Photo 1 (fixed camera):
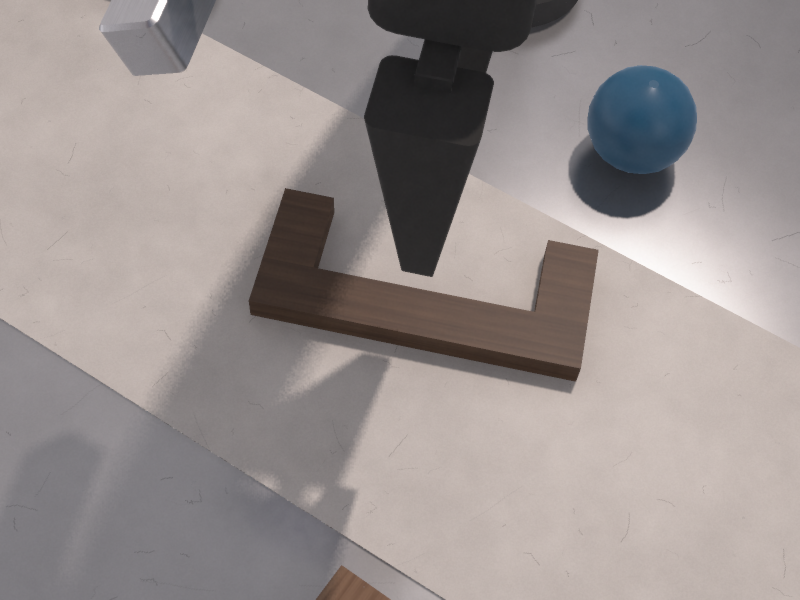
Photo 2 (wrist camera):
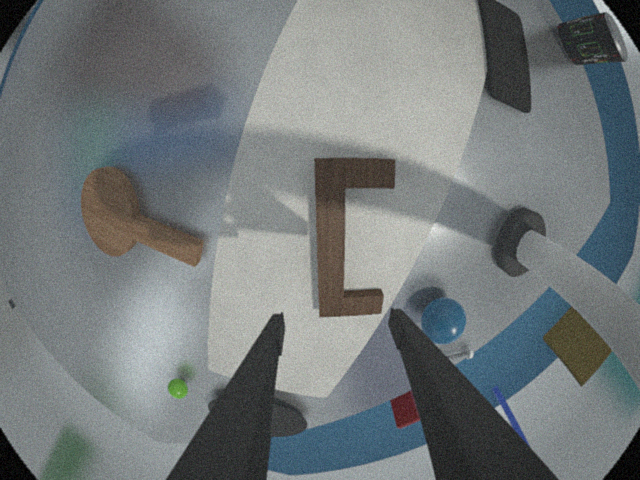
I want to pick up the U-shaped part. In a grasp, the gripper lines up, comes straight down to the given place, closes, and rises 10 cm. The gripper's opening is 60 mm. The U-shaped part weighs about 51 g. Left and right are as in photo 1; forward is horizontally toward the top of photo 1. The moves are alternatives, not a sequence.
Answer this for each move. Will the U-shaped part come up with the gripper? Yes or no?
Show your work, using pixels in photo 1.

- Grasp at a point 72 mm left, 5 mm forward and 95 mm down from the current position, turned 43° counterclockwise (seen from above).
Open fingertips: (244, 261) and (302, 355)
Their height above the table: 10 mm
Way in: clear.
The fingers overlap it by 4 mm from their tips.
They meet a corner or a slope.
That's too steep for friction to hold.
Answer: No

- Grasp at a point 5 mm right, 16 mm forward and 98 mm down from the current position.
Open fingertips: (418, 347) and (443, 244)
Their height above the table: 7 mm
Way in: clear.
The fingers overlap it by 6 mm from their tips.
Width at the pads: 24 mm
Once gripped, the pads press on it head-on.
Weight: about 51 g
Center of mass: (422, 298), 13 mm horizontally from the middle of where it's gripped
The pads can hold that.
Answer: Yes

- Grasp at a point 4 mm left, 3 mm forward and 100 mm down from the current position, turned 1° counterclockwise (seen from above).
Open fingertips: (401, 372) and (424, 267)
Their height above the table: 5 mm
Way in: clear.
The fingers overlap it by 8 mm from their tips.
Width at the pads: 24 mm
Once gripped, the pads press on it head-on.
Weight: about 51 g
Center of mass: (422, 298), 12 mm horizontally from the middle of where it's gripped
The pads can hold that.
Answer: Yes
